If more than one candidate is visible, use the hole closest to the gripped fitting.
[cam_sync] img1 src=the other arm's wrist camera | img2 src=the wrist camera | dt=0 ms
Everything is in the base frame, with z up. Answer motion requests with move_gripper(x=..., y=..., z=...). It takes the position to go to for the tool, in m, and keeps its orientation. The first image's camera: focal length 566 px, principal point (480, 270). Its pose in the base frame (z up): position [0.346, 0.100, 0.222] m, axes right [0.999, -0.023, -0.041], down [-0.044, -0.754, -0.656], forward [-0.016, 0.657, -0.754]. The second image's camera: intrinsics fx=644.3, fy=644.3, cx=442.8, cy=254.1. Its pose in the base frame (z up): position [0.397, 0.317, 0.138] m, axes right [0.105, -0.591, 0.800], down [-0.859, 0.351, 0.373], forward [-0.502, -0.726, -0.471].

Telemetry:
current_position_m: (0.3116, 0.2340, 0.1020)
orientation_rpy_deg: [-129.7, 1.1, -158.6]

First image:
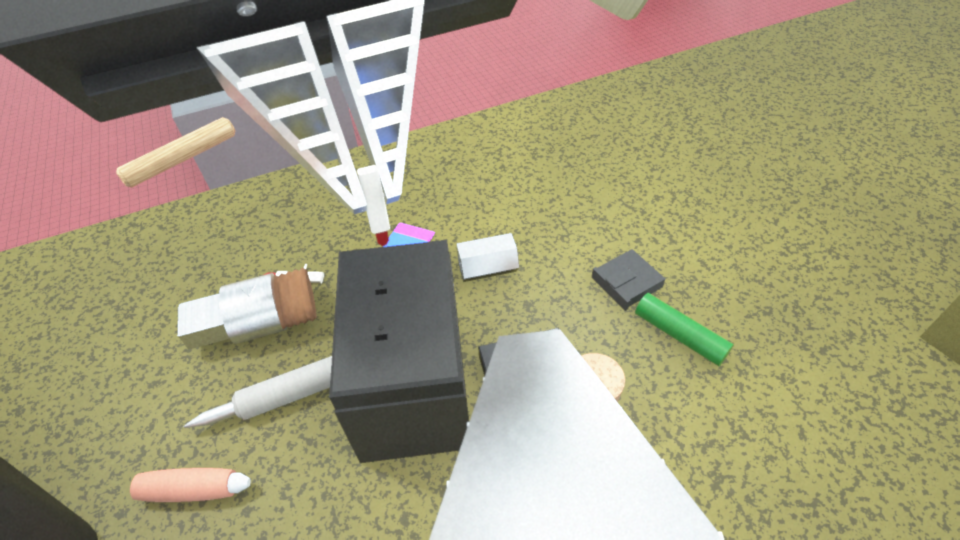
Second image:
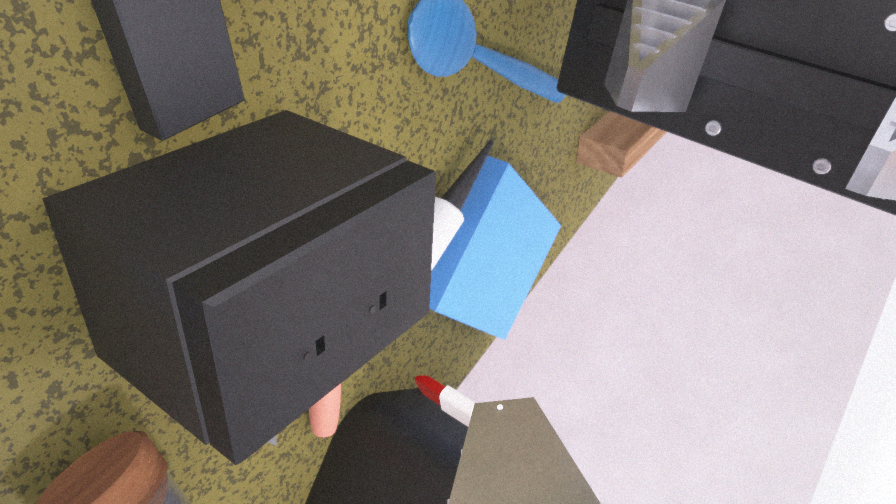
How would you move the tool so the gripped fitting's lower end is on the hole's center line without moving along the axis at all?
move_gripper(x=0.3059, y=0.2348, z=0.1020)

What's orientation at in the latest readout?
[-129.7, 1.1, -158.6]
